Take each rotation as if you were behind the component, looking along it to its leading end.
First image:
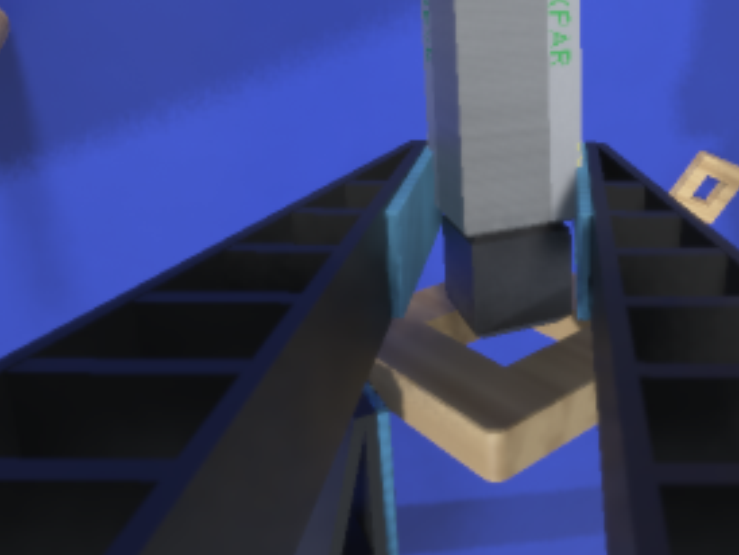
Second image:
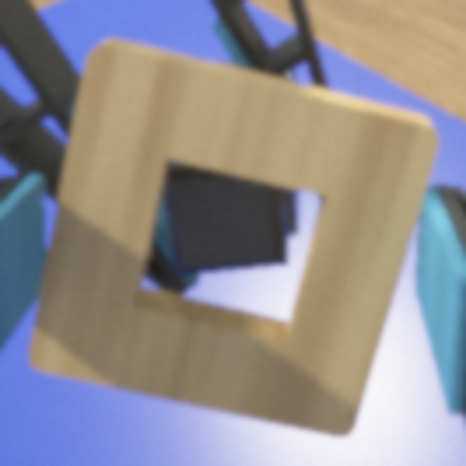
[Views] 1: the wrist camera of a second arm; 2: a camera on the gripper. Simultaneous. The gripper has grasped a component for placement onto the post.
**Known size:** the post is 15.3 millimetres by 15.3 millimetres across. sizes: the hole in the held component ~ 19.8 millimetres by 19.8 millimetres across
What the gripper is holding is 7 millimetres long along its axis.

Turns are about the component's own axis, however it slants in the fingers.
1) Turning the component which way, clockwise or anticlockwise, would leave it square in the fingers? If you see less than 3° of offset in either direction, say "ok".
anticlockwise
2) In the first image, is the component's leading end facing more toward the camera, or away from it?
toward
